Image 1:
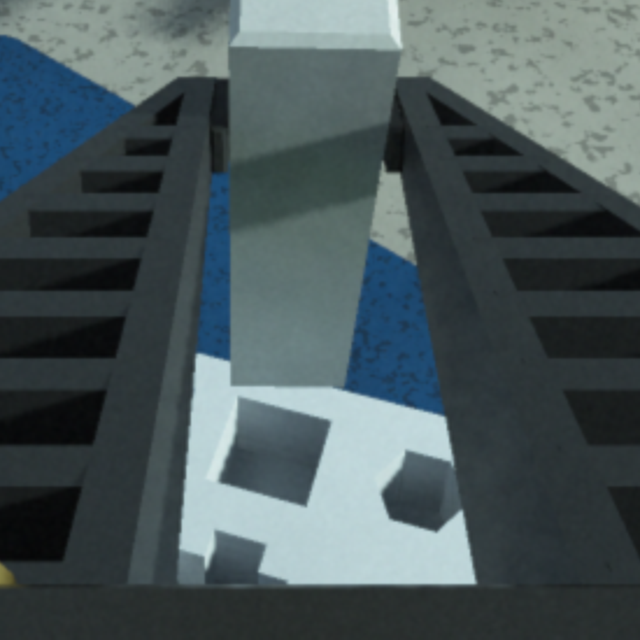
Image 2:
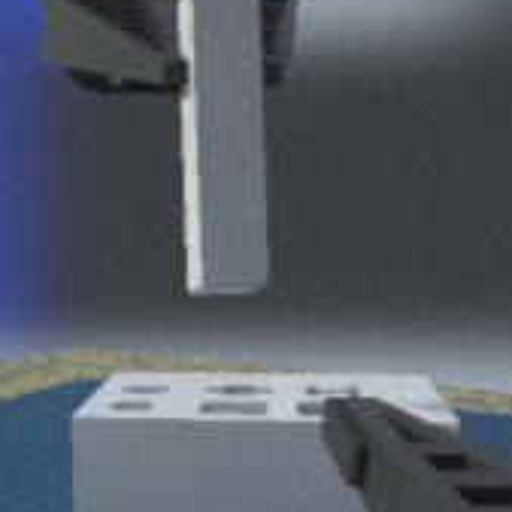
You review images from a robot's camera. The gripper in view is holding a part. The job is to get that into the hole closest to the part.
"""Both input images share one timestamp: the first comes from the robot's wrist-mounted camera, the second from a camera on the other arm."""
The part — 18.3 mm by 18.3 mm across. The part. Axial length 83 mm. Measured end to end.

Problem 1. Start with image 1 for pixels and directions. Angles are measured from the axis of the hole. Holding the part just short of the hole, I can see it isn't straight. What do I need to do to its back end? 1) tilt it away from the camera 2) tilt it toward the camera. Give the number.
1

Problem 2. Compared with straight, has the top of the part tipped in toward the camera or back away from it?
It has tipped 11.0 degrees in toward the camera.

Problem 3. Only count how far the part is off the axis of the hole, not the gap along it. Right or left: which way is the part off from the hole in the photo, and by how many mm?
Right, 2 mm

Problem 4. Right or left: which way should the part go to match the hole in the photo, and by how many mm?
Left, 2 mm

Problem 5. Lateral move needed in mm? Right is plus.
-2 mm

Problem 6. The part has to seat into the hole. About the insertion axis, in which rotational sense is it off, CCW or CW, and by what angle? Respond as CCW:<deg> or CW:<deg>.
CCW:16.4

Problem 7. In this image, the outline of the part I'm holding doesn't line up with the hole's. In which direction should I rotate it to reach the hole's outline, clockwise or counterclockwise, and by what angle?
Clockwise, 16.4°.

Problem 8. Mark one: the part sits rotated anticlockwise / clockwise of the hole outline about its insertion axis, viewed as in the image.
anticlockwise
